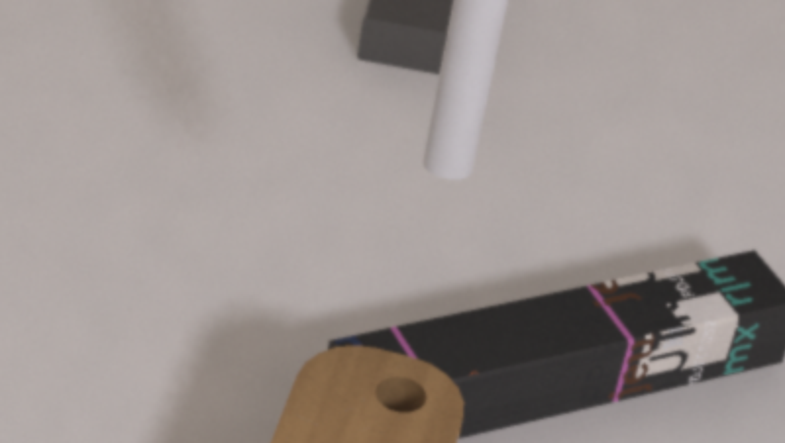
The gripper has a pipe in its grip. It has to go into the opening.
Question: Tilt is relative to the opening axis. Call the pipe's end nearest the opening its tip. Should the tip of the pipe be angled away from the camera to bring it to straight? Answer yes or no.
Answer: yes

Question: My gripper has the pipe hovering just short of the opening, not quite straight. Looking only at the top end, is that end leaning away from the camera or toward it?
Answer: Away from the camera.
